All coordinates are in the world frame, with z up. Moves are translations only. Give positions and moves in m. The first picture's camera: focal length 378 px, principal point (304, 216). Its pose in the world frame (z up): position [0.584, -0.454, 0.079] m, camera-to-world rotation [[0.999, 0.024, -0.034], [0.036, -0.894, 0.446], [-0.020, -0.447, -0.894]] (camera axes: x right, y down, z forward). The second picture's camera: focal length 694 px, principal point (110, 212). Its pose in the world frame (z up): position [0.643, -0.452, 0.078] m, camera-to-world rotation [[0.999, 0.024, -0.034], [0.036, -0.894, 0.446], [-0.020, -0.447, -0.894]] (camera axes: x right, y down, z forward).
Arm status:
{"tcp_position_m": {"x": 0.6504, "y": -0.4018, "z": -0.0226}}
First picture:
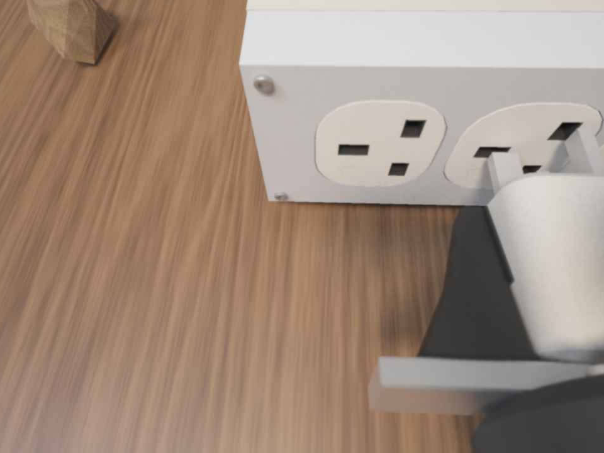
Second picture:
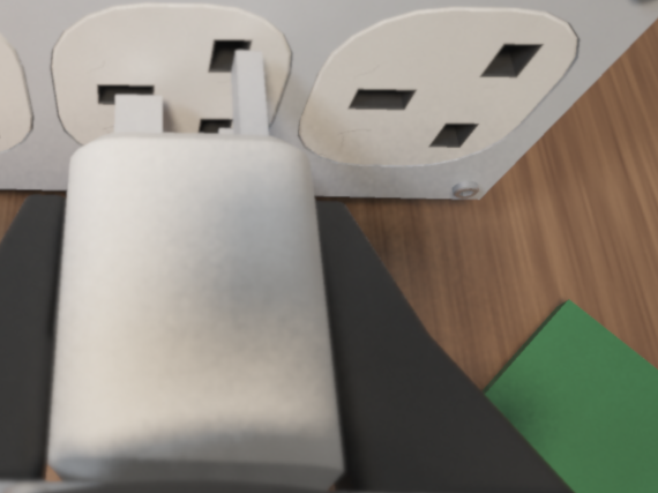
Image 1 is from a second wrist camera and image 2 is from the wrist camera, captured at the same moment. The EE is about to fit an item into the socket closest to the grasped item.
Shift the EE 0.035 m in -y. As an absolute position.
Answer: {"x": 0.6504, "y": -0.4368, "z": -0.0226}

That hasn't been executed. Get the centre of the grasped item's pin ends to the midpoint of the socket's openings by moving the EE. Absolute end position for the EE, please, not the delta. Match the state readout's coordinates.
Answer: {"x": 0.6481, "y": -0.3998, "z": -0.0239}
